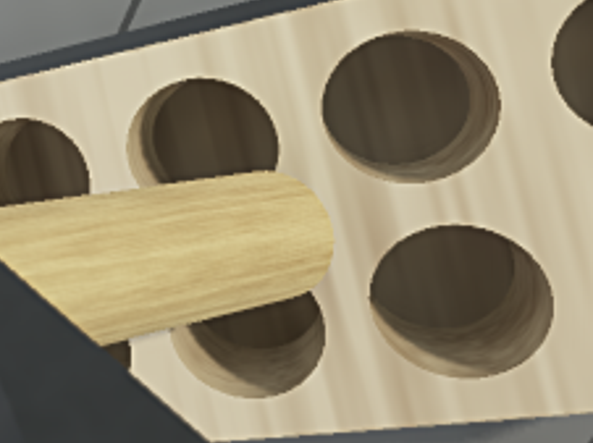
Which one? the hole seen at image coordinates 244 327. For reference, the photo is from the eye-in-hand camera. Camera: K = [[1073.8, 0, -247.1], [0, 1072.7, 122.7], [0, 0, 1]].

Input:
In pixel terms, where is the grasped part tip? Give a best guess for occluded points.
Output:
x=270, y=234
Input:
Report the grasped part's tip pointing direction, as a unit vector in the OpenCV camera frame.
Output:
[0.84, -0.06, 0.54]
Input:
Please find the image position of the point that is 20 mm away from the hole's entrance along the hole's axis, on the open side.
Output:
x=236, y=361
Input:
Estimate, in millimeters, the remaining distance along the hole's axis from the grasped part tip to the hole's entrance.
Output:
Can't tell exactly when looking along the axis: roughly 0 to 16 mm. A side view would help.
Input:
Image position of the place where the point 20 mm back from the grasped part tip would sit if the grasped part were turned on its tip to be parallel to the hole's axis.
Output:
x=264, y=258
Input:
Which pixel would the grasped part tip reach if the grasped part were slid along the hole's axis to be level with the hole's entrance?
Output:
x=272, y=226
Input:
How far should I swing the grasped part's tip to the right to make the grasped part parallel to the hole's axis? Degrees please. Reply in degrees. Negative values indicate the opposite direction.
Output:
-30
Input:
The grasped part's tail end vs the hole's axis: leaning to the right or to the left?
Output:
Left
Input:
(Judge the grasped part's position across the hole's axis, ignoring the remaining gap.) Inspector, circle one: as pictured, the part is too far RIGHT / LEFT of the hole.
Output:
Right
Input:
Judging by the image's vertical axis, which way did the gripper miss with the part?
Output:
Up
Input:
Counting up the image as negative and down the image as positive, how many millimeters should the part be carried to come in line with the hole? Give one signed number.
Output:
+15.1 mm
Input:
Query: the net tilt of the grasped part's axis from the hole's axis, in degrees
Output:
30
